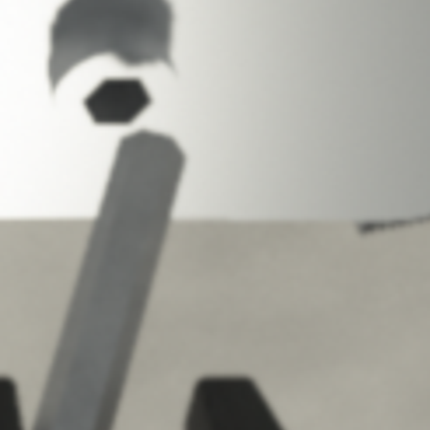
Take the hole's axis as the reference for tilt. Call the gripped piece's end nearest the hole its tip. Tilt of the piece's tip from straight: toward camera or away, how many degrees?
Toward, 14°

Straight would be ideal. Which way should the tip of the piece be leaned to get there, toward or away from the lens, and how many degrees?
Away from the lens, 14°

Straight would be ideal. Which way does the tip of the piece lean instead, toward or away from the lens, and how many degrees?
Toward the lens, 14°

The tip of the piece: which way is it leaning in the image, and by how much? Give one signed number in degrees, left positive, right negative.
-27°

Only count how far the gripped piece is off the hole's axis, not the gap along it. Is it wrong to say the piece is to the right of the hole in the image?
No

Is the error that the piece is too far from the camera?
No
